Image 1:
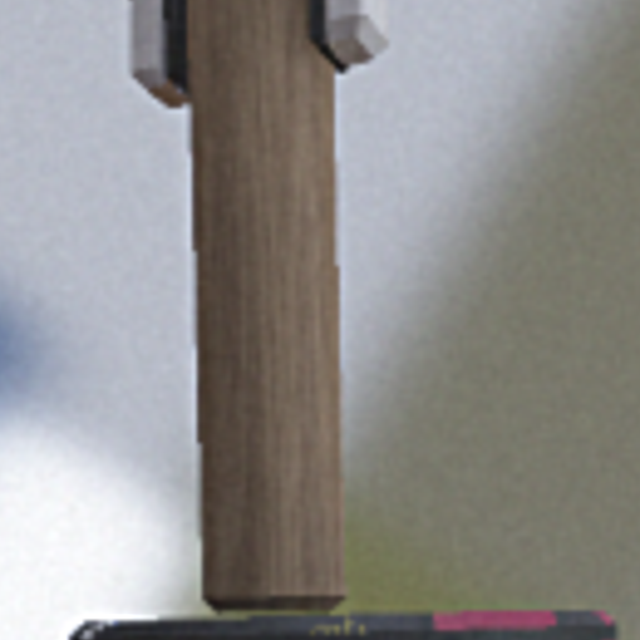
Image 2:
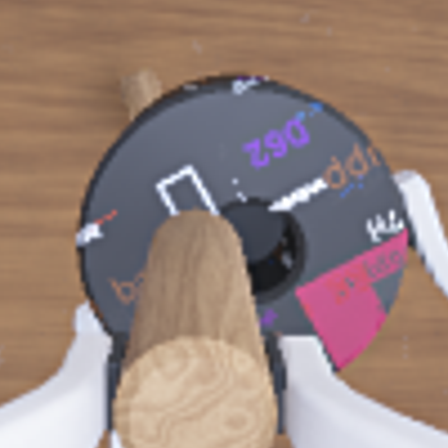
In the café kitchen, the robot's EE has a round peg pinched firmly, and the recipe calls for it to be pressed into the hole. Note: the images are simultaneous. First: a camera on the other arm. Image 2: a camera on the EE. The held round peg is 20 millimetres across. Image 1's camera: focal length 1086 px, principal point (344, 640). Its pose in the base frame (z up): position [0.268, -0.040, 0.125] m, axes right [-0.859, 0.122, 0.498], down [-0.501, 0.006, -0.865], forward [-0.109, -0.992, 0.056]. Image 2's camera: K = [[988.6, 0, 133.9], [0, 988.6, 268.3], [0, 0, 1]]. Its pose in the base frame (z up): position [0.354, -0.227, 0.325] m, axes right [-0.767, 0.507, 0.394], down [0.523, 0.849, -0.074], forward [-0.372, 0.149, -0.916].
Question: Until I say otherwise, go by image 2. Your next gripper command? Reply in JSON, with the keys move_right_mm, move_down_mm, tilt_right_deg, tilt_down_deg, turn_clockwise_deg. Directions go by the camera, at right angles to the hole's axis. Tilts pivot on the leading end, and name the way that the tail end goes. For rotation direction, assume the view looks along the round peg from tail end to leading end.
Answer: {"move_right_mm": 12.3, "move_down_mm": -0.1, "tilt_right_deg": 0, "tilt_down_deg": 0, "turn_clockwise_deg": 0}
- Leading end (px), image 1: (274, 612)
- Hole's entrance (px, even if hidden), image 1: (356, 615)
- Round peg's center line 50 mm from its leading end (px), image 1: (266, 251)
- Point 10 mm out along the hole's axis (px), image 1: (354, 541)
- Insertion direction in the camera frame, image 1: [0.02, 1.00, 0.02]
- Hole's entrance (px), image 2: (251, 252)
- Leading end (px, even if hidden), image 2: (195, 252)
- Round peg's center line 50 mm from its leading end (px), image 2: (195, 311)
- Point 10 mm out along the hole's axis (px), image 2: (254, 261)
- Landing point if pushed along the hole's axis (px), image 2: (195, 252)
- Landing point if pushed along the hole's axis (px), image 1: (274, 617)

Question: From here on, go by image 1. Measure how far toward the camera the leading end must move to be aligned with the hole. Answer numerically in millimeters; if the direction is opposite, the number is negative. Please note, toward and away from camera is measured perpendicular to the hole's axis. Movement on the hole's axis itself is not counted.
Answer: 5.1

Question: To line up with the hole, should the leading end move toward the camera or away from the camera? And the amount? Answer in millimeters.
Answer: Toward, 5.1 mm
